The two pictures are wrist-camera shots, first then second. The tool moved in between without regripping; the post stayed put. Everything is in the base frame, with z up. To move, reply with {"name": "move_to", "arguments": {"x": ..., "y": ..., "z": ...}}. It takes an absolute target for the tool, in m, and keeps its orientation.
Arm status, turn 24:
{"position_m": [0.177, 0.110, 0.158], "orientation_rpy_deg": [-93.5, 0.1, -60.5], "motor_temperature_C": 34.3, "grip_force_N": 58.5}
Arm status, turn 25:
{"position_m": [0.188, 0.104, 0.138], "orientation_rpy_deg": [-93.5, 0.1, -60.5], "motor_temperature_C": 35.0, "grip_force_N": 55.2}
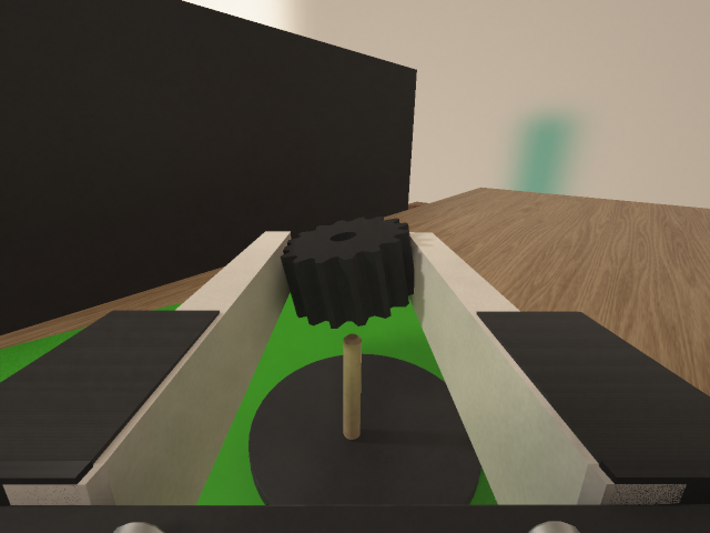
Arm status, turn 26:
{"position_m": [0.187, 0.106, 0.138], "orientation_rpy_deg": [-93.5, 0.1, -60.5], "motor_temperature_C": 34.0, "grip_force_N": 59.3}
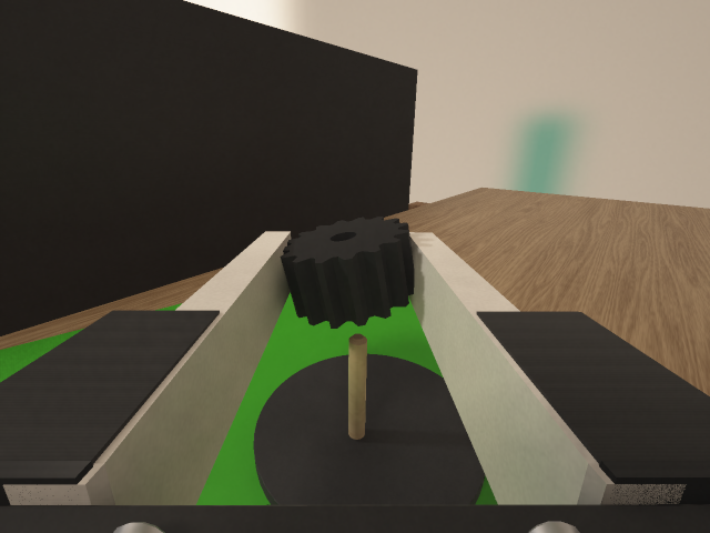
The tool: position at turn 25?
[0.188, 0.104, 0.138]
